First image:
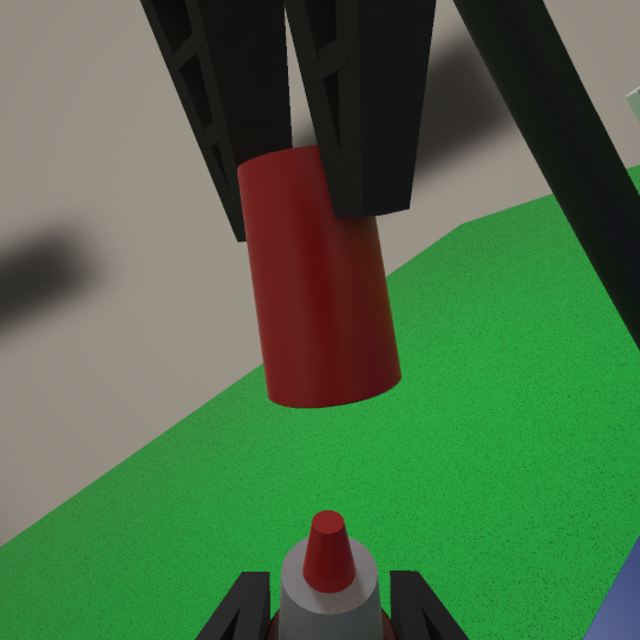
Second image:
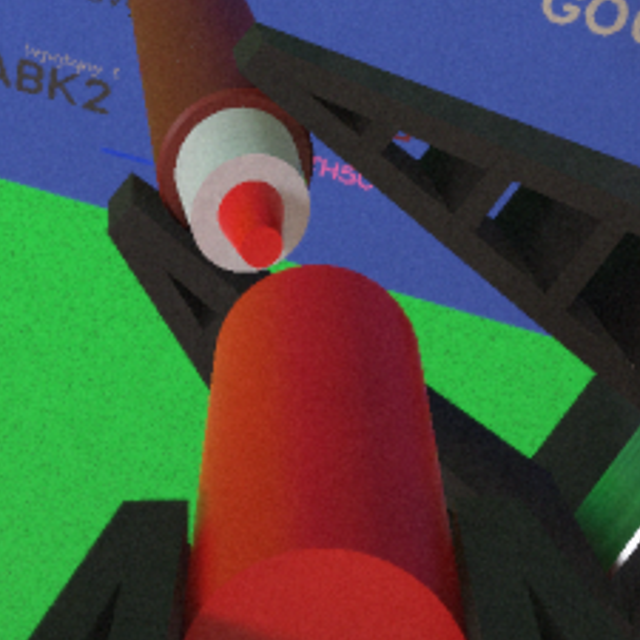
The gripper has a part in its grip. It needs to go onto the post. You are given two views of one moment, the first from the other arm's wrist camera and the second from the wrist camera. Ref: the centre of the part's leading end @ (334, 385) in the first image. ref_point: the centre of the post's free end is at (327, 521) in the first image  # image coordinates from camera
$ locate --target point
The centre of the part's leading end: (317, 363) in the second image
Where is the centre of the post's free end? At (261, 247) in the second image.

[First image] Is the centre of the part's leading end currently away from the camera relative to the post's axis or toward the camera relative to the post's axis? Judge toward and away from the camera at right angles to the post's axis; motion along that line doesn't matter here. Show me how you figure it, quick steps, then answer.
The first image: leading end at (334, 385), post at (327, 521)
The second image: leading end at (317, 363), post at (261, 247)
Let g be the gap along the axis, d the offset away from the first image's camera, and s the offset to the right in the first image
s ≈ 1.4 mm
In the first image it looks 15.0 mm out along the axis: 0.79 g + 0.61 d - 0.01 s = 15.0
In the second image it looks 10.1 mm out along the axis: 0.51 g - 0.73 d - 0.46 s = 10.1
Solving: g = 19.7 mm, d = -0.9 mm
=> Toward
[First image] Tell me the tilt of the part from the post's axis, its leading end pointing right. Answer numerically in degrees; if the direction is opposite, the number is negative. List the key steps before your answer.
Leading end at (334, 385)
30 mm back along its center line: (301, 165)
If it were straight, that would be at (329, 158)
The difference has a component of 28.3 px left
At about 7.47 px/mm, that's 28.3 / 7.47 = 3.8 mm
Its back end leans asin(3.8 / 30) = 7° that way, so its leading end points right
=> 7
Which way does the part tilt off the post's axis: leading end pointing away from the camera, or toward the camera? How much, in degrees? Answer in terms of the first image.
Toward, 9°
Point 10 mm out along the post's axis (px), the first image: (326, 451)
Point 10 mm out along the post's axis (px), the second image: (279, 304)
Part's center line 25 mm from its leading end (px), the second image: (323, 614)
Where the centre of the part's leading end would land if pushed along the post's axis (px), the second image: (276, 241)
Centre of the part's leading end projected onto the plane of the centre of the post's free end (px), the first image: (338, 526)
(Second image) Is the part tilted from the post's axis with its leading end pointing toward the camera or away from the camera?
Away
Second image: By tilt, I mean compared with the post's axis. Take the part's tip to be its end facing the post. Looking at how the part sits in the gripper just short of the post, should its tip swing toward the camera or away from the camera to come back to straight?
Its tip should swing 4° toward the camera.
